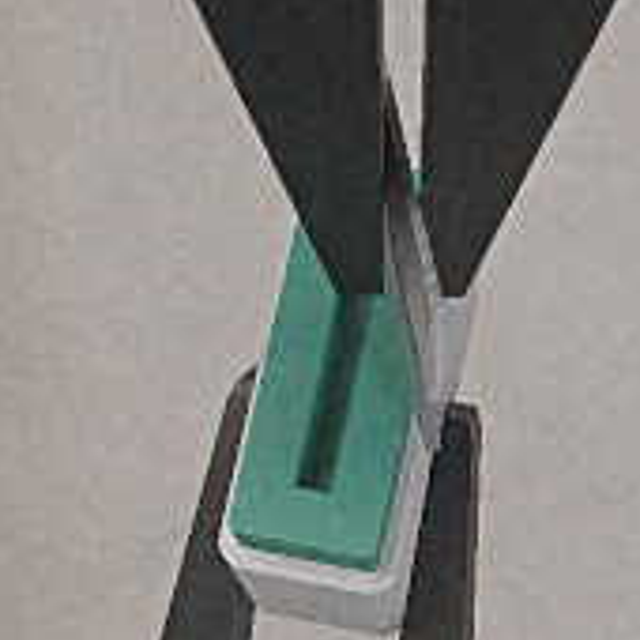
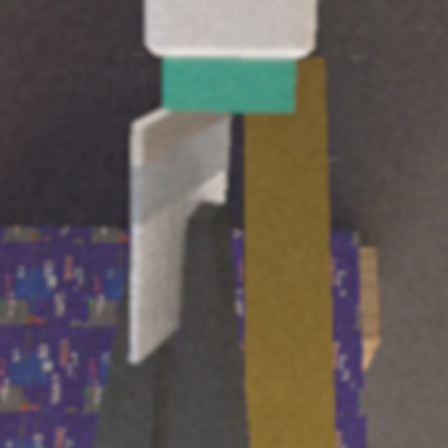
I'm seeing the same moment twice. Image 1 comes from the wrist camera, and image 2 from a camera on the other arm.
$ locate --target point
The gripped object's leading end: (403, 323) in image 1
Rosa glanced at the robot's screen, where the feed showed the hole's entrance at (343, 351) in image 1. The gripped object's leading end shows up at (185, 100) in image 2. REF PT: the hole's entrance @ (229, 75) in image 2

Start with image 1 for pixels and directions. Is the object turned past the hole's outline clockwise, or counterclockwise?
counterclockwise
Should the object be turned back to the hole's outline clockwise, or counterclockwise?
clockwise
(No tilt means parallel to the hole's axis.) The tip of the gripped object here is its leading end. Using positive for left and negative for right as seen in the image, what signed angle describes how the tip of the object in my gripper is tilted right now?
2.6°
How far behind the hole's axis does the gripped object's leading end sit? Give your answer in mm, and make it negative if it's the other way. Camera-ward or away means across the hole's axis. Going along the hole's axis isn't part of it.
0
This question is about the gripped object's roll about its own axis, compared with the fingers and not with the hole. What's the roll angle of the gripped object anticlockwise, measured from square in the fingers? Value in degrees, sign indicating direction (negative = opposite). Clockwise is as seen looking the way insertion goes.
12.8
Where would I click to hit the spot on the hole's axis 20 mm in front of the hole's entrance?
(318, 241)
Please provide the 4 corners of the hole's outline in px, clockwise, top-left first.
(357, 215), (389, 221), (328, 491), (296, 484)
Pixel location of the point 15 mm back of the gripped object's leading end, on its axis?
(402, 229)
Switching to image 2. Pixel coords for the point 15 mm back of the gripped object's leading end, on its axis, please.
(180, 238)
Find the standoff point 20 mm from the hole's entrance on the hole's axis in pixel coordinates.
(225, 265)
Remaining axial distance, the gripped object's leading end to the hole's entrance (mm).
3 mm
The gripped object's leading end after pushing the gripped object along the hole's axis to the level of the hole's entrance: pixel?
(185, 70)
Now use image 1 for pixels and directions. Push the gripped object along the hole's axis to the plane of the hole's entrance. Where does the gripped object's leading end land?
(405, 338)
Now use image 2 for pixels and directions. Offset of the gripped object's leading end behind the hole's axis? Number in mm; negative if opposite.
2
